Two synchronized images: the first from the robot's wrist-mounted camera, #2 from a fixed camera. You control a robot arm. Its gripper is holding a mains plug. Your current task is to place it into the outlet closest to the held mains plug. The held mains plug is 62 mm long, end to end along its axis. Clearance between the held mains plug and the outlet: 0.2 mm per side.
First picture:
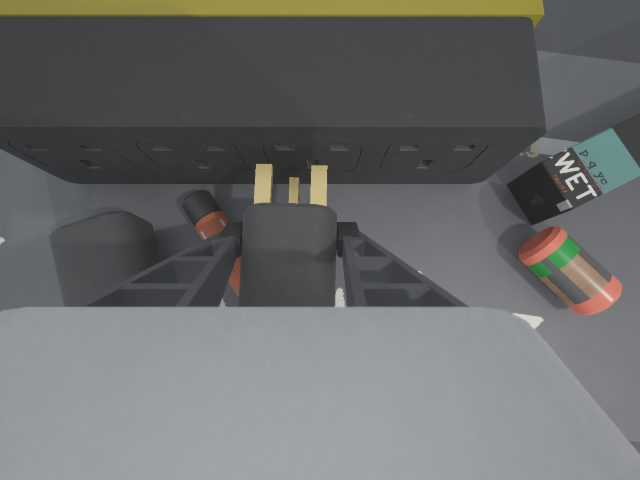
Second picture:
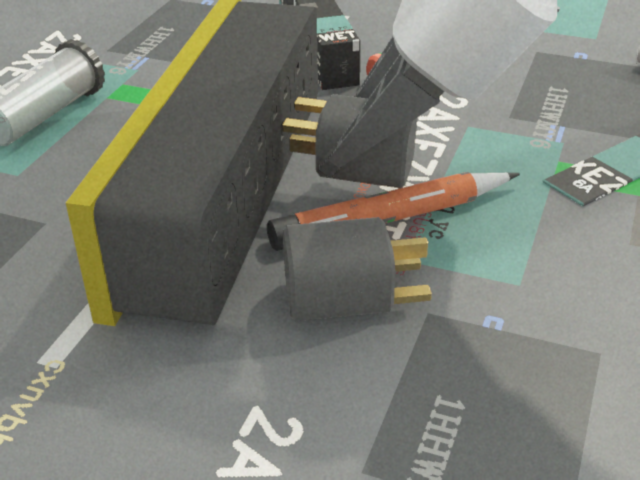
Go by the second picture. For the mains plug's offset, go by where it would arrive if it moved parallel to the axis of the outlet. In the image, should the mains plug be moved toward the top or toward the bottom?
Top

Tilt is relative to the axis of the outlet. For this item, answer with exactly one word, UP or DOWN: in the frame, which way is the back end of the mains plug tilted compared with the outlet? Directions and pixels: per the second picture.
DOWN

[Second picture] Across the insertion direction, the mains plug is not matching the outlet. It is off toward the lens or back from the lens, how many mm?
Toward the lens, 6 mm.

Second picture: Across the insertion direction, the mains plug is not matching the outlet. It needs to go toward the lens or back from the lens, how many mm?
Back from the lens, 6 mm.

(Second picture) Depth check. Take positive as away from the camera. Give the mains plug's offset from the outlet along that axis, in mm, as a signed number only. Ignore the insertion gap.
-6
